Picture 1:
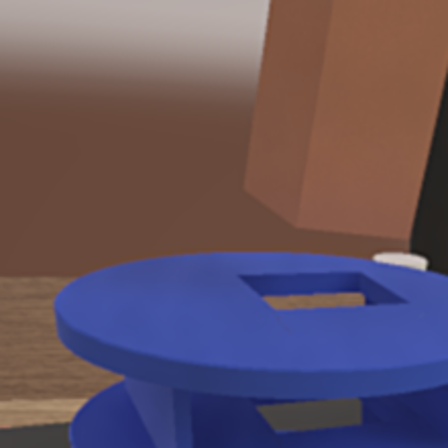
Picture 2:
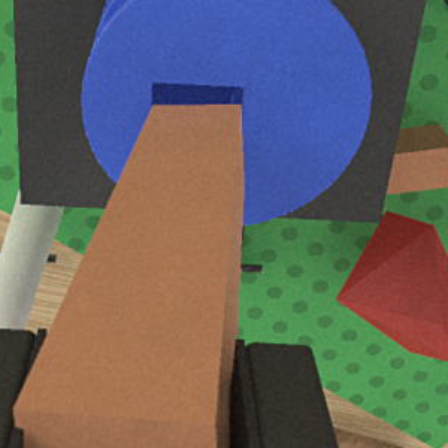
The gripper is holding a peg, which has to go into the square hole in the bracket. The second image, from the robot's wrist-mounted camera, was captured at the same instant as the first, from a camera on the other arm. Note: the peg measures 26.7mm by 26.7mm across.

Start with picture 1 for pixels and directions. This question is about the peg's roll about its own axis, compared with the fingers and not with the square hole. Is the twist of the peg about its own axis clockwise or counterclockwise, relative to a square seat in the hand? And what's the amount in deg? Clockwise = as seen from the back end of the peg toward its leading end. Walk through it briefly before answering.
Across its leading end, its midline runs from (268, 207) to (378, 220)
Square in the fingers, that would run from (265, 205) to (381, 222)
So it's rolled about 7° counterclockwise
Answer: 7 deg counterclockwise
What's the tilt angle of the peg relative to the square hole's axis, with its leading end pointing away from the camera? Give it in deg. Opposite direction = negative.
3
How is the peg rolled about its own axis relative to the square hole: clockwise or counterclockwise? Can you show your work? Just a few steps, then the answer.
Across its leading end, its midline runs from (268, 207) to (378, 220)
Matched to the square hole, that would run from (265, 205) to (382, 222)
So it's rolled about 7° counterclockwise
Answer: Counterclockwise
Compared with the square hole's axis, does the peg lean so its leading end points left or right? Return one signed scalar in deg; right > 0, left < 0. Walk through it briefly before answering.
Leading end at (325, 214)
30 mm back along its center line: (352, 65)
If it were straight, that would be at (327, 60)
The difference has a component of 25.3 px right
At about 5.04 px/mm, that's 25.3 / 5.04 = 5.0 mm
Its back end leans asin(5.0 / 30) = 10° that way, so its leading end points left
Answer: -10
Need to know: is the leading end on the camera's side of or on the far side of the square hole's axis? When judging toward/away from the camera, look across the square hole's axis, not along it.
Camera's side
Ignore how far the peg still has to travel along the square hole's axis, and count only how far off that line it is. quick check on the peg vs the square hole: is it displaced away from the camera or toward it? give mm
toward the camera, 2.2 mm
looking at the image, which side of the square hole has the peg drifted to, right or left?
right
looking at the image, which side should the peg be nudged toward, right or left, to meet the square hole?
left
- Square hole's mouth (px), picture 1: (321, 288)
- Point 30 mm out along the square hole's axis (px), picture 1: (322, 147)
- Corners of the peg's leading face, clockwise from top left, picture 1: (243, 189), (351, 203), (408, 239), (295, 227)
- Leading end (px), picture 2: (198, 146)
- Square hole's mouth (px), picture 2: (195, 126)
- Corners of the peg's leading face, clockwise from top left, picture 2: (152, 105), (241, 104), (244, 186), (158, 185)
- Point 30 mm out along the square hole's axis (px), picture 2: (200, 176)
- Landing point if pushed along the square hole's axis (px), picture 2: (196, 120)
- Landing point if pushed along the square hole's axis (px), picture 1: (325, 291)
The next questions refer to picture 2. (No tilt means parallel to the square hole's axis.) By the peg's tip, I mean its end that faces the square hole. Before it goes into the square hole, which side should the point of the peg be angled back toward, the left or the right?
It should be angled back toward the left.
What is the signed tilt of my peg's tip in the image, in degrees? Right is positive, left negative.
7°
